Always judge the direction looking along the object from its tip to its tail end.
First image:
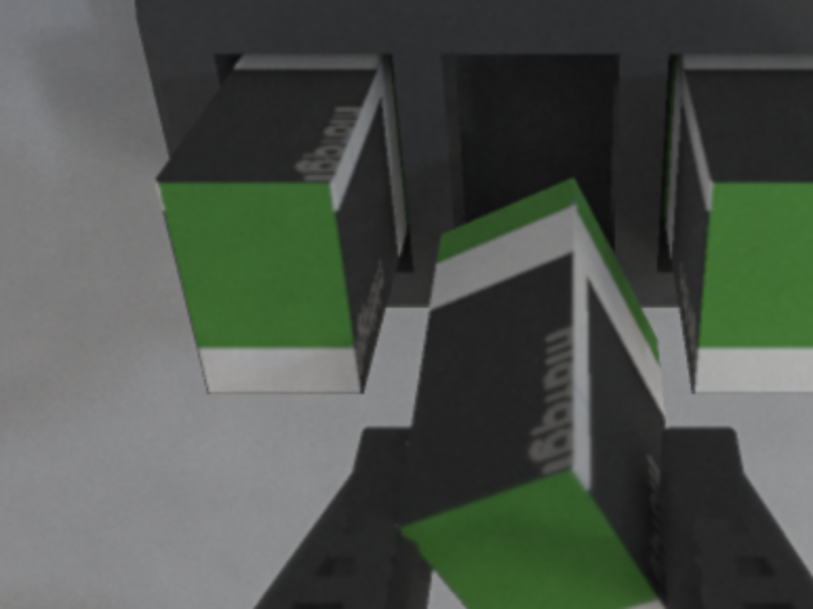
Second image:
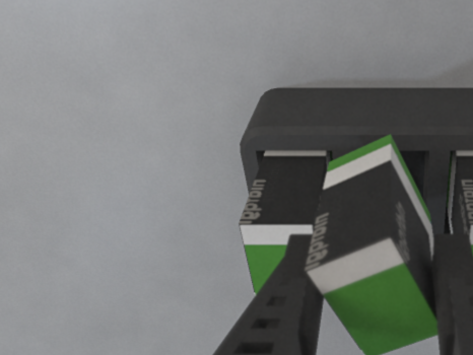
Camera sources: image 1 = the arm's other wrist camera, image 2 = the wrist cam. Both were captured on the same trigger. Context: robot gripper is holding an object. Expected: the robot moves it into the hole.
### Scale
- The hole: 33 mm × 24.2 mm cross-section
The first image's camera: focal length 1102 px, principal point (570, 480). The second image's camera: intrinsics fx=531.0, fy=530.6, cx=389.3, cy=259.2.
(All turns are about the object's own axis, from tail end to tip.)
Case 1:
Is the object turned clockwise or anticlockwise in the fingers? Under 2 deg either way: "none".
Clockwise
